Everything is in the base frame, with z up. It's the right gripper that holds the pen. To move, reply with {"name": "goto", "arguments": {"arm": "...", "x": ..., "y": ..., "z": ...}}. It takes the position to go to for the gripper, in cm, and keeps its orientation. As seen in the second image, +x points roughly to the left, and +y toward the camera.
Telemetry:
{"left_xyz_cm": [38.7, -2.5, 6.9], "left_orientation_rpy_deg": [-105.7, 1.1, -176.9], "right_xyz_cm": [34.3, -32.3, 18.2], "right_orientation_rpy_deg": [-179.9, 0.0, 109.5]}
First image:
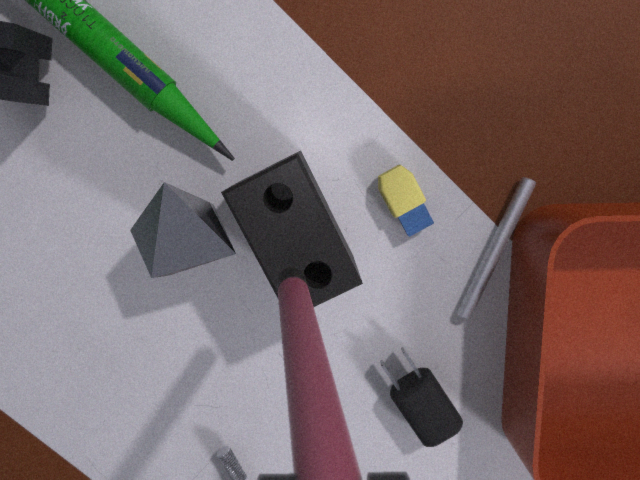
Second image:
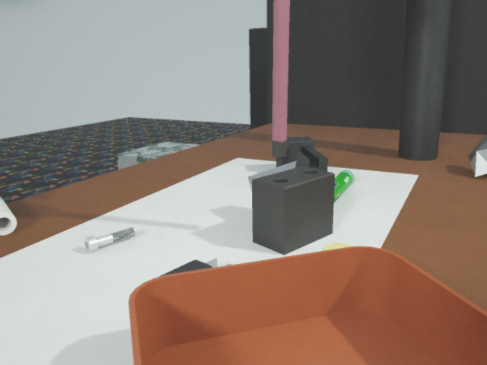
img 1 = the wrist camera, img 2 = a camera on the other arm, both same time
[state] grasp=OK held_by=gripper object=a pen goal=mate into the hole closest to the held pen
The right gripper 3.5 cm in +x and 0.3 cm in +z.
{"name": "goto", "arguments": {"arm": "right", "x": 37.8, "y": -32.3, "z": 18.5}}

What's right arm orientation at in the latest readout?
[-179.9, 0.0, 109.5]
